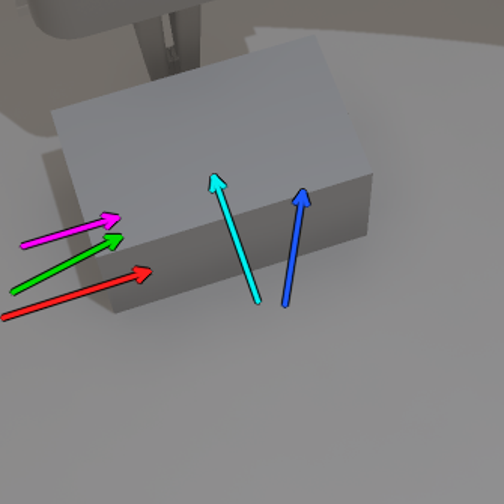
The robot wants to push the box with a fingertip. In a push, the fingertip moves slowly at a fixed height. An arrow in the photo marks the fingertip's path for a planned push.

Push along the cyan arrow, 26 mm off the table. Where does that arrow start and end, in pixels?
From (258, 301) to (213, 177)

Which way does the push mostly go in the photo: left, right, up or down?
up

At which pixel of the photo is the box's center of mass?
(213, 175)

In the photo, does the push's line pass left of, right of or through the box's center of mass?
Through it

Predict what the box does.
It slides along with almost no turn.
